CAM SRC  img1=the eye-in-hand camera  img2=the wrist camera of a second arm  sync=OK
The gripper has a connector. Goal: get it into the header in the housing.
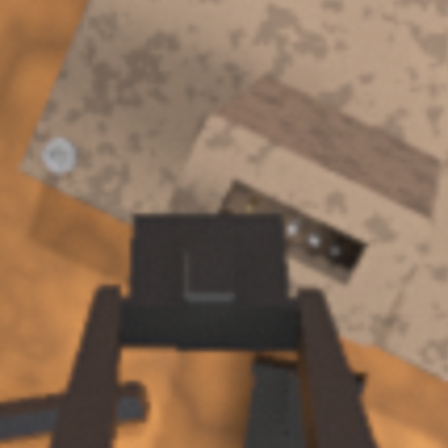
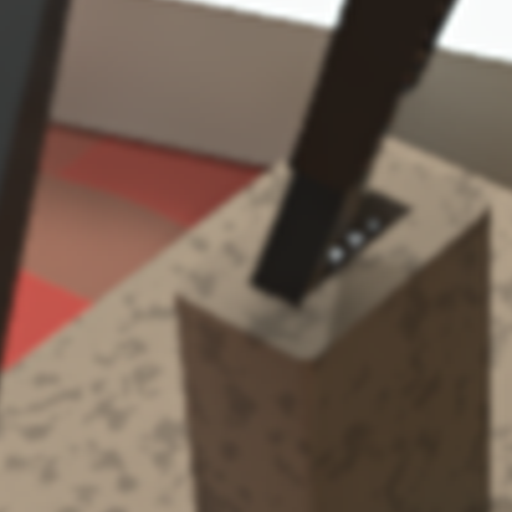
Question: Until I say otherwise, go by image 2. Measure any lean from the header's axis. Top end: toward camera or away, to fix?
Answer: toward
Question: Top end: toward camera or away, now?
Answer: away
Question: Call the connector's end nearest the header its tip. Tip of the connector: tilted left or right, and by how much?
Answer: Left by 21°
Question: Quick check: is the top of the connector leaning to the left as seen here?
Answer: No.
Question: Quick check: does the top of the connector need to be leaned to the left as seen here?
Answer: Yes.
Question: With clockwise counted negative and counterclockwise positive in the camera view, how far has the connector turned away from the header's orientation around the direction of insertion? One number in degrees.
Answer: +22°
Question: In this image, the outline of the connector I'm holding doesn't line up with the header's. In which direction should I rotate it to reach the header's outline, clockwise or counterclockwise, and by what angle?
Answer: Clockwise, 22°.
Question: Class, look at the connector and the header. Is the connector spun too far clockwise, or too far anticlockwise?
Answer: anticlockwise
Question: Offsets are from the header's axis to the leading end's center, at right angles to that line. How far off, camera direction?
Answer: 8.8 mm too close to the camera.
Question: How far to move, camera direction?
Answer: 8.8 mm away from the camera.
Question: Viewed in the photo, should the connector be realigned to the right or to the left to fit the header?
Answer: Right
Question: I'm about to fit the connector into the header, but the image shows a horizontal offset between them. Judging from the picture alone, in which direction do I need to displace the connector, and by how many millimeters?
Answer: Right, 3.6 mm.
